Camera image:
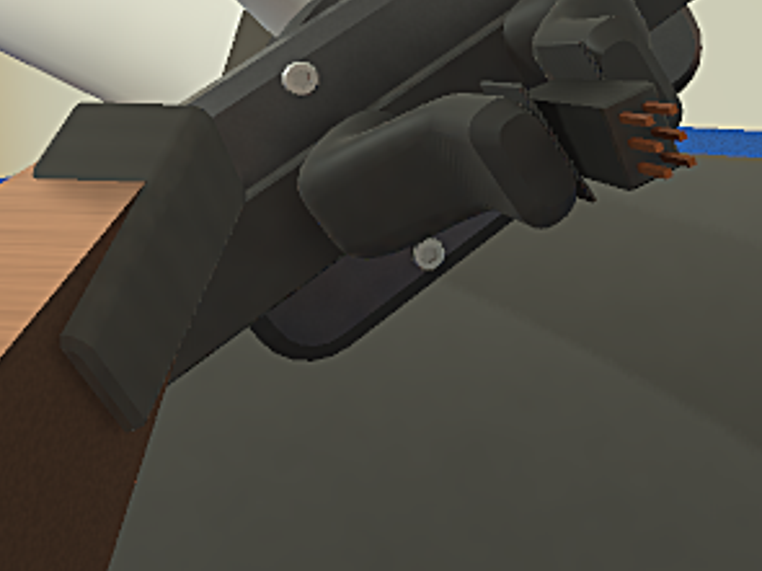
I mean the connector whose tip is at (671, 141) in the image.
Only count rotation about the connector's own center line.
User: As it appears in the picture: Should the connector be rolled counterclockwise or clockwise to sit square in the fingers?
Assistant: counterclockwise
